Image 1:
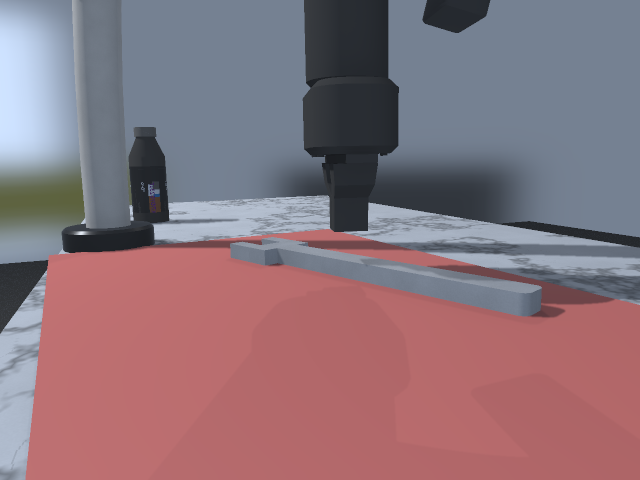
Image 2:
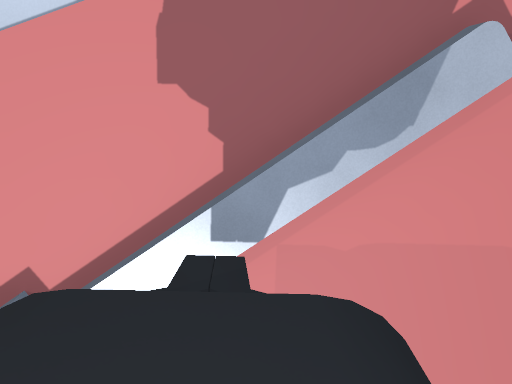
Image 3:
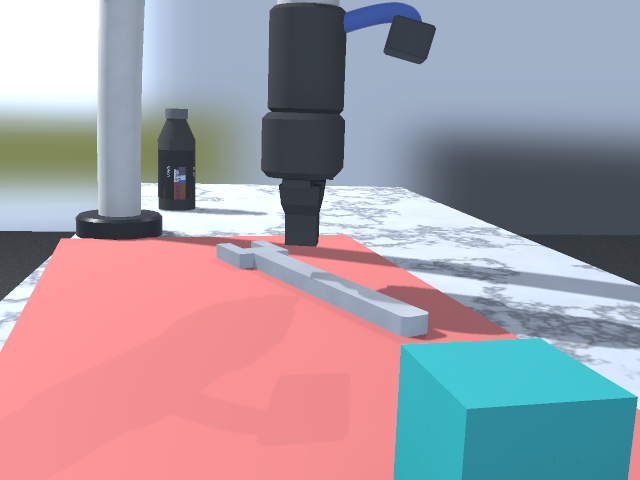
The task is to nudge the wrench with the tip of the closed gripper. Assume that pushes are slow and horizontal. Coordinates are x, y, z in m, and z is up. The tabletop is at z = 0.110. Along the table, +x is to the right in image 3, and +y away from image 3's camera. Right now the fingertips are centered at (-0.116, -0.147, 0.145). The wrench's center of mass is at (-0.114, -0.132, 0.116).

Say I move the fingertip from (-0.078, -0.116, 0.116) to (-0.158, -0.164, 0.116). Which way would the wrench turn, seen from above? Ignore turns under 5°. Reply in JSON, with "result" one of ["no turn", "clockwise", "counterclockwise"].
{"result": "clockwise"}
